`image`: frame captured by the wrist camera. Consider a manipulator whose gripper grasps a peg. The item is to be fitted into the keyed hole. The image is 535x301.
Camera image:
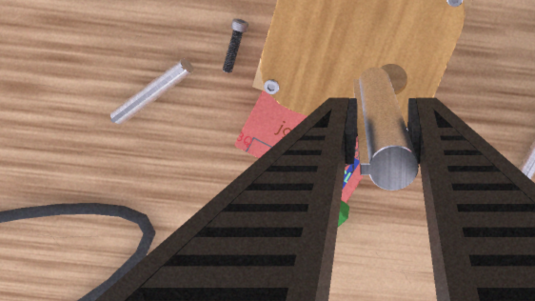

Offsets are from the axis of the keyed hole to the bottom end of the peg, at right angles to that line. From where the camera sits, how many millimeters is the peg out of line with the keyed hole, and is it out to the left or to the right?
5 mm, to the left
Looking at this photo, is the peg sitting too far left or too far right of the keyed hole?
It's sitting too far left.
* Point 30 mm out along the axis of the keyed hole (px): [392, 116]
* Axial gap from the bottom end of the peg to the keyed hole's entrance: 12 mm
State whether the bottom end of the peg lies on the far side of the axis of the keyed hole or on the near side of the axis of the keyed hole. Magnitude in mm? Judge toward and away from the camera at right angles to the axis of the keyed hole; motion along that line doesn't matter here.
Near side, 3 mm
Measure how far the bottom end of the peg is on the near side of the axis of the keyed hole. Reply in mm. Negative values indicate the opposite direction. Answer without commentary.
3
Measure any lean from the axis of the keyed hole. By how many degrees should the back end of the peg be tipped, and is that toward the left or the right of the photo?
5°, toward the left.
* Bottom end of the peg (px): [374, 82]
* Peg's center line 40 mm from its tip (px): [388, 146]
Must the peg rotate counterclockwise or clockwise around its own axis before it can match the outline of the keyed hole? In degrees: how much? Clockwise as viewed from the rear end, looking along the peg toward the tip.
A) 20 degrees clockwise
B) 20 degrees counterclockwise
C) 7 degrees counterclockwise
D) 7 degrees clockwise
A
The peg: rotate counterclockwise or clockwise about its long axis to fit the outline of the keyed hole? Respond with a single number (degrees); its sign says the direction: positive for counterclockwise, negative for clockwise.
-20
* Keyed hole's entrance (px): [391, 79]
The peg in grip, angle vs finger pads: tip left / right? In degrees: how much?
Left, 5 degrees
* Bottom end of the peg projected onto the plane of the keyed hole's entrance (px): [375, 70]
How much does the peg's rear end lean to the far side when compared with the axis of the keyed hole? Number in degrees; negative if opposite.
1
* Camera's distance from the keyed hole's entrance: 13.5 cm
